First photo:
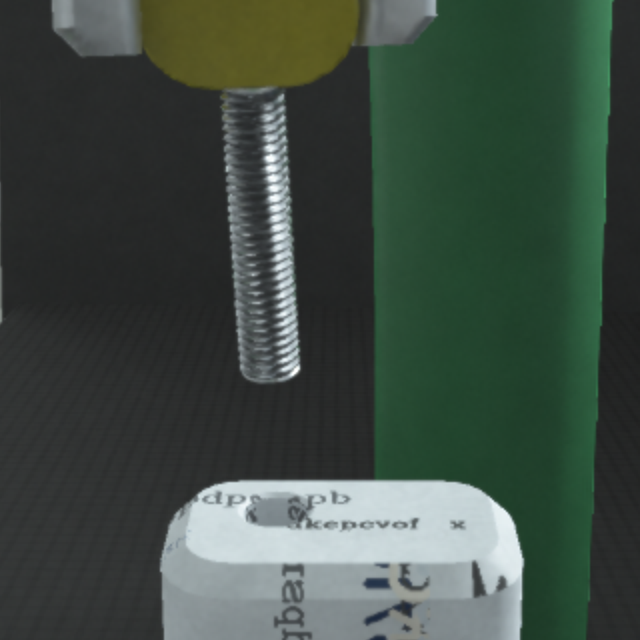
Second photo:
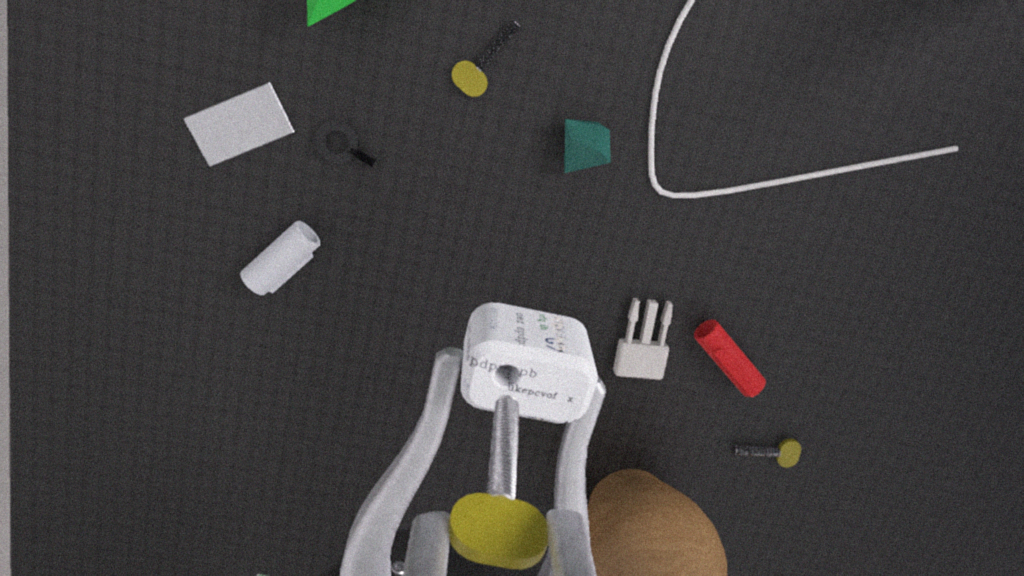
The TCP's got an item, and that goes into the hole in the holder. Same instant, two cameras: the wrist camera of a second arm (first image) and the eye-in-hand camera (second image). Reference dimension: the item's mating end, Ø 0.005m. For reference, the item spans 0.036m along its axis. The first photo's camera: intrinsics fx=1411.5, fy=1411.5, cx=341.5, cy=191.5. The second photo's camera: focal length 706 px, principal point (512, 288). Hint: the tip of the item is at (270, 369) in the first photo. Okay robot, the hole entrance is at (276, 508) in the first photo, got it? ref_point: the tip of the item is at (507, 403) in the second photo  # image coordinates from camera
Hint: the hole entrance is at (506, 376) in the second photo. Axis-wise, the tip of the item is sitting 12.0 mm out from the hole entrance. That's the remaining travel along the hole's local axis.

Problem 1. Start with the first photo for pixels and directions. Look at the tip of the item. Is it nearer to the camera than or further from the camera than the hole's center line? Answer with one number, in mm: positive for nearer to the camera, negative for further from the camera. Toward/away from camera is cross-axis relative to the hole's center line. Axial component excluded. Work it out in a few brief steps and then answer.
The first photo: tip at (270, 369), hole at (276, 508)
The second photo: tip at (507, 403), hole at (506, 376)
Let g be the gap along the axis, d the offset away from the first photo's camera, and s the offset to the right in the first photo
s ≈ -0.3 mm
In the first photo it looks 11.2 mm out along the axis: 0.89 g + 0.46 d = 11.2
In the second photo it looks 5.4 mm out along the axis: 0.54 g - 0.83 d + 0.17 s = 5.4
Solving: g = 12.0 mm, d = 1.2 mm
Answer: -1.2

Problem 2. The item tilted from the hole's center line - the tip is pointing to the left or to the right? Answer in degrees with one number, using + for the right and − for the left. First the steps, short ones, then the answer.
Tip at (270, 369)
30 mm back along its center line: (247, 17)
If it were straight, that would be at (265, 5)
The difference has a component of 17.0 px to the left
At about 13.27 px/mm, that's 17.0 / 13.27 = 1.3 mm
Its back end leans asin(1.3 / 30) = 2° that way, so its tip points to the right
Answer: 2

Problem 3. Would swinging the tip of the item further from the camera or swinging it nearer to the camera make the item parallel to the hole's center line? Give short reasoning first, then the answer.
If it were straight, the item would be seen about 68° from end-on
It's seen about 60° from end-on
Its back end leans 68 - 60 = 8° nearer to the camera, so its tip points further from the camera
Answer: Nearer
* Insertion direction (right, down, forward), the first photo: [0.00, 0.97, 0.26]
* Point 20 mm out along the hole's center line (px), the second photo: (508, 433)
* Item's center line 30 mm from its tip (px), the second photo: (498, 527)
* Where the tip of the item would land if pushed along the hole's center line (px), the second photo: (506, 371)
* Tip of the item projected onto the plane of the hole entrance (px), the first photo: (272, 502)
